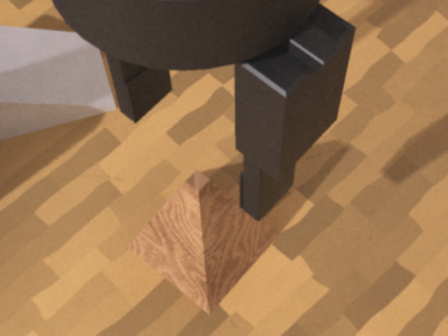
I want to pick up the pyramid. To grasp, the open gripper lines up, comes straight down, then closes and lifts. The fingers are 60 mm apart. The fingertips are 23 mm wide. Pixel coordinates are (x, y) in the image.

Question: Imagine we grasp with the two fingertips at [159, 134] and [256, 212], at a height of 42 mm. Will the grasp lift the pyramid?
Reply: Yes
